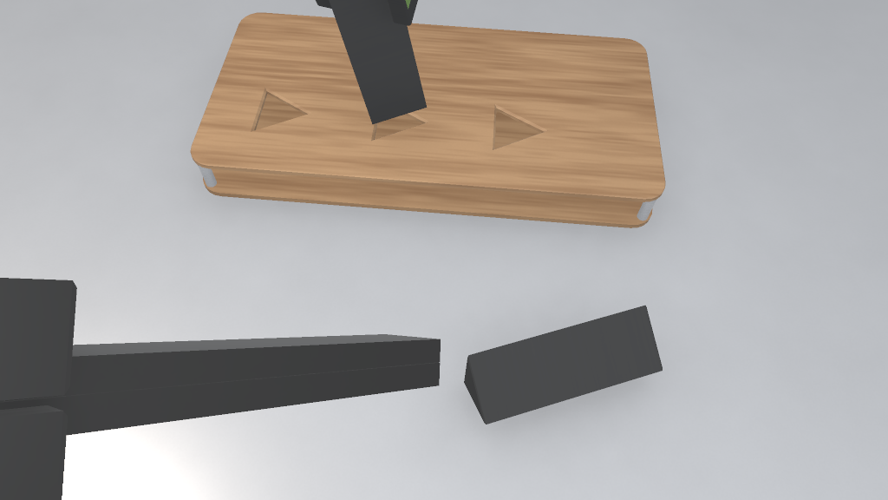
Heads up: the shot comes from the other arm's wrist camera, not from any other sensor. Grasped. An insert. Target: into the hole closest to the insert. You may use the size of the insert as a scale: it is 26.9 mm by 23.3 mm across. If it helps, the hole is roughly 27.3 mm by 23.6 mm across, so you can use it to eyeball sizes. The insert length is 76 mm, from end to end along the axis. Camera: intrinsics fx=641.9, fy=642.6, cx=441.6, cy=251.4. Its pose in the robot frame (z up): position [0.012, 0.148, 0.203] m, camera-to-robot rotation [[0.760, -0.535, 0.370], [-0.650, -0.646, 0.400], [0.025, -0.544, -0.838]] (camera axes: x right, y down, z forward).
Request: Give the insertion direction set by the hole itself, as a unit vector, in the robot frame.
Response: [0.00, 0.00, -1.00]
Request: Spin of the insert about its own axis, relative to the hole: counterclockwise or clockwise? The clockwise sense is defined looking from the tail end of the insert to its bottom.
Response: Clockwise
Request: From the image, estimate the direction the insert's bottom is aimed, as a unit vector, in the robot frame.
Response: [0.13, -0.13, -0.98]
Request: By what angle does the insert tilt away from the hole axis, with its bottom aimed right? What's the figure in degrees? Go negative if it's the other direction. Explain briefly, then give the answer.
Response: Bottom at [396, 105]
50 mm back along its center line: [369, 16]
If it were straight, that would be at [392, 16]
The difference has a component of 22.4 px left
At about 2.43 px/mm, that's 22.4 / 2.43 = 9.2 mm
Its tail end leans asin(9.2 / 50) = 11° that way, so its bottom points right
Answer: +11
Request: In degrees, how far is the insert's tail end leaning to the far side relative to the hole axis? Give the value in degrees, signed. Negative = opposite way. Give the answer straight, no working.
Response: +2
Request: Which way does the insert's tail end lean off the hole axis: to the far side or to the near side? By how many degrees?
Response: 2° to the far side
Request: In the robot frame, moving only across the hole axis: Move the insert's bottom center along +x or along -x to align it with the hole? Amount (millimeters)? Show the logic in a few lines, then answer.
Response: Move right ≈ -1.7 mm, along [0.81, -0.59, 0.00]
Move to the far side ≈ 0.1 mm, along [0.59, 0.81, 0.00]
x: -1.7 × 0.81 + 0.1 × 0.59 = -1.3 mm
Answer: 1.3 mm -x
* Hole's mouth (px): [393, 119]
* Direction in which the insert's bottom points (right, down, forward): [0.16, 0.55, 0.82]
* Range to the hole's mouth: 32.1 cm
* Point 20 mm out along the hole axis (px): [391, 87]
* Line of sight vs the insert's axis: 48°
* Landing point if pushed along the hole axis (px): [396, 119]
